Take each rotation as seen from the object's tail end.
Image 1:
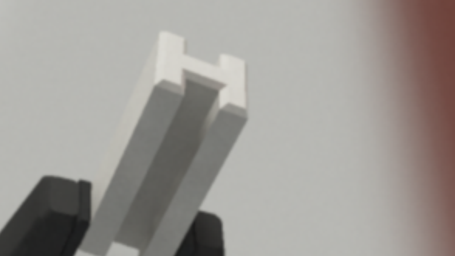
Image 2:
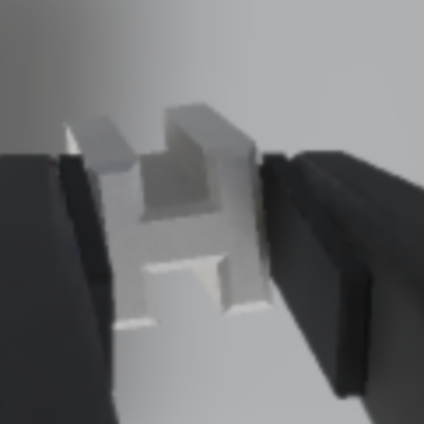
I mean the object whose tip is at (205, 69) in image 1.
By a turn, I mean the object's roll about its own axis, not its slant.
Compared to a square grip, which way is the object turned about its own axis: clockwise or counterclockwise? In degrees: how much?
7° counterclockwise
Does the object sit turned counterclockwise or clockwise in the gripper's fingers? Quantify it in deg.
7° counterclockwise
